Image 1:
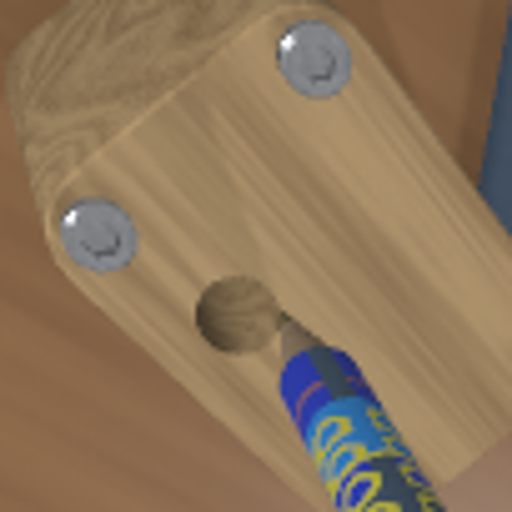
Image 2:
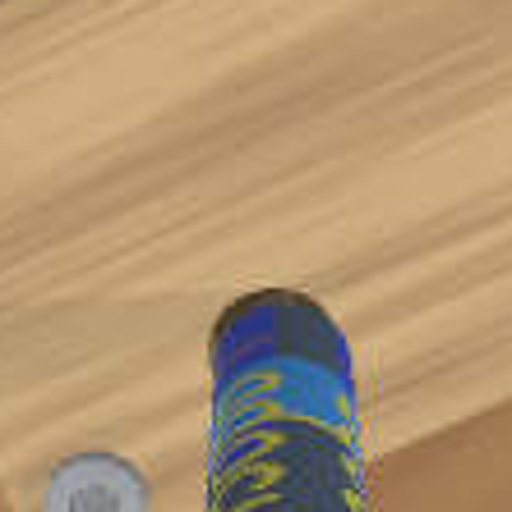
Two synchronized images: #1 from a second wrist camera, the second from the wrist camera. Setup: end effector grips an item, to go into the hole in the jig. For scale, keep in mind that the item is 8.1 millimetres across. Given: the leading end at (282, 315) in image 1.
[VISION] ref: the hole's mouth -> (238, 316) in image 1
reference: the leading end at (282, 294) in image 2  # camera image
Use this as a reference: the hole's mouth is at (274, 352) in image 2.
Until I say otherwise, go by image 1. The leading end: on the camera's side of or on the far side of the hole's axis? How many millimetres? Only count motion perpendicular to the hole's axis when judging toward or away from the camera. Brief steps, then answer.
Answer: Image 1: leading end at (282, 315), hole at (238, 316)
Image 2: leading end at (282, 294), hole at (274, 352)
Let g be the gap along the axis, d the offset away from image 1's camera, and s the offset to the right in image 1
s ≈ 4.1 mm
In image 1 it looks 1.5 mm out along the axis: 0.41 g + 0.91 d - 0.03 s = 1.5
In image 2 it looks 0.5 mm across the axis (right is positive): 0.99 d - 0.16 s = 0.5
Solving: g = 1.4 mm, d = 1.2 mm
Answer: 1.2 mm to the far side
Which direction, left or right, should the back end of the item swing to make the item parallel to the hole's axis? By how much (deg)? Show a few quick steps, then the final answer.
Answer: Leading end at (282, 315)
30 mm back along its center line: (354, 445)
If it were straight, that would be at (354, 445)
The difference has a component of 0.0 px left
At about 11.0 px/mm, that's 0.0 / 11.0 = 0.0 mm
Its back end leans asin(0.0 / 30) = 0° that way
Answer: 0°
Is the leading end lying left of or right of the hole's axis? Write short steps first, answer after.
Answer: Leading end at (282, 315), hole at (238, 316)
Gap along the axis ≈ 1.3 mm
Pushed straight in, it lands at (279, 310)
Its miss has a component of 39.3 px right
Scale that way ≈ 9.49 px/mm
Offset = 39.3 / 9.49 = 4.1 mm
Answer: Right
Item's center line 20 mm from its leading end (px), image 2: (283, 382)
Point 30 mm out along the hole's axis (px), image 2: (275, 501)
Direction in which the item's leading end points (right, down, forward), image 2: [0.01, -0.29, 0.96]
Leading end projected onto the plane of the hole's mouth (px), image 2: (282, 289)
